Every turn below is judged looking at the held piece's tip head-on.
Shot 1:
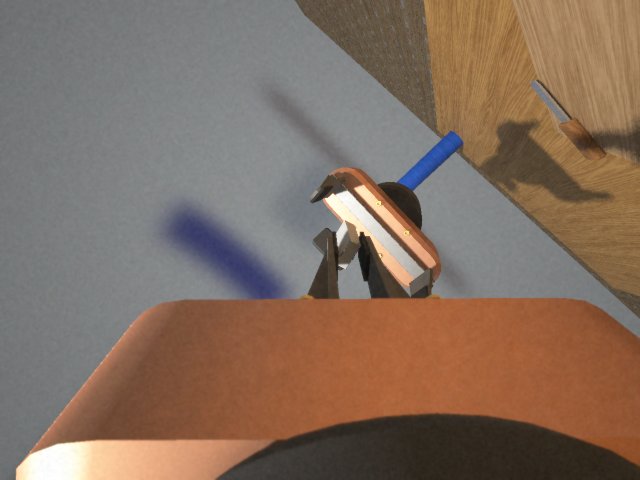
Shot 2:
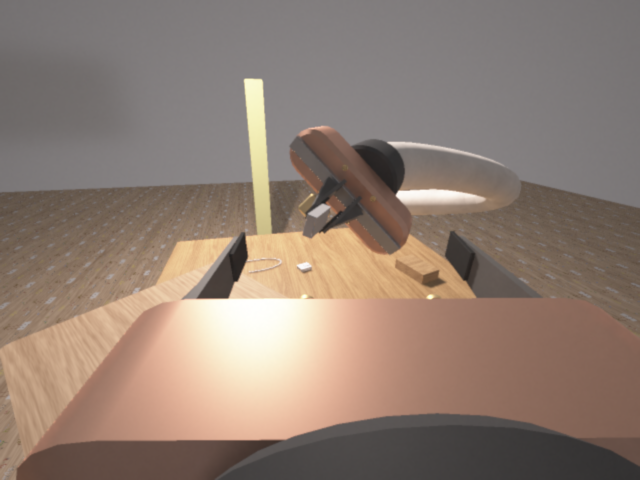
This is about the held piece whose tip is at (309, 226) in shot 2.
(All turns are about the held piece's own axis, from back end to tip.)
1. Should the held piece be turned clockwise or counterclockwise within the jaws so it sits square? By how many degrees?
Clockwise, 28.4°

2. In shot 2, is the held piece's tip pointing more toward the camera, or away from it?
Toward
